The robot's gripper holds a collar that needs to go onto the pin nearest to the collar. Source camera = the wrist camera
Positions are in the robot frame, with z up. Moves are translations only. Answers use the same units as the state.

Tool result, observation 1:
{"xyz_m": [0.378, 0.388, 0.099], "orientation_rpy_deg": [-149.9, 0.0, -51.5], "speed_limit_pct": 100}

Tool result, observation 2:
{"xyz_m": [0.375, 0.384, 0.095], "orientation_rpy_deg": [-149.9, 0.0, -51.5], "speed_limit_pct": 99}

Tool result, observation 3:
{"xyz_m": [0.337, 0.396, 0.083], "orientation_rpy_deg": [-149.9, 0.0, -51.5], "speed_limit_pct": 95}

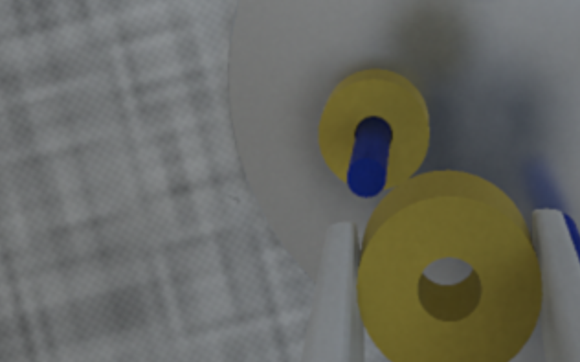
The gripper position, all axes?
[0.337, 0.396, 0.083]
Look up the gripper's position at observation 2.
[0.375, 0.384, 0.095]
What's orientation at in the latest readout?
[-149.9, 0.0, -51.5]
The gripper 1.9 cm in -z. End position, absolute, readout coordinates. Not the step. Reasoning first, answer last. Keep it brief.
Now at [0.337, 0.396, 0.083]
Move by [0.000, 0.000, -0.019]
x: 0.337 + 0.000 = 0.337
y: 0.396 + 0.000 = 0.396
z: 0.083 - 0.019 = 0.064
=> [0.337, 0.396, 0.064]
